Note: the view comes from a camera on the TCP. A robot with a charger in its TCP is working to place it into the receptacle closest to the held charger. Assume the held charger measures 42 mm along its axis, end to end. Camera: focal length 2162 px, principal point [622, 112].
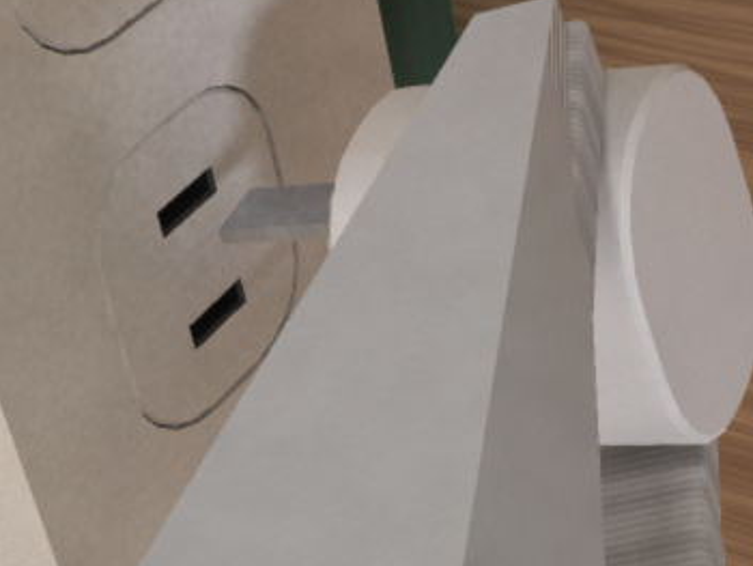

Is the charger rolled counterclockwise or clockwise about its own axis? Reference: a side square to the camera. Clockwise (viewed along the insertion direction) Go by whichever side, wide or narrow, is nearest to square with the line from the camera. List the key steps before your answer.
Across its tip, its midline runs from [230, 208] to [286, 337]
Square to the camera, that would run from [255, 194] to [262, 354]
So it's rolled about 35° counterclockwise
Final answer: counterclockwise
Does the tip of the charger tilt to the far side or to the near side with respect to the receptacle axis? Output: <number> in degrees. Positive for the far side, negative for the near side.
-1
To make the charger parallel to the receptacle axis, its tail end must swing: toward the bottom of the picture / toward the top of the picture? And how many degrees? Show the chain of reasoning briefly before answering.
Tip at [259, 274]
30 mm back along its center line: [565, 259]
If it were straight, that would be at [546, 355]
The difference has a component of 98.1 px toward the top of the picture
At about 12.13 px/mm, that's 98.1 / 12.13 = 8.1 mm
Its tail end leans asin(8.1 / 30) = 16° that way, so its tip points toward the bottom of the picture
Final answer: down, 16 degrees
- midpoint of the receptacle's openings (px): [203, 258]
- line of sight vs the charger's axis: 57 degrees
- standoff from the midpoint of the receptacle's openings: 6.3 mm
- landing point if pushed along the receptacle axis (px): [203, 258]
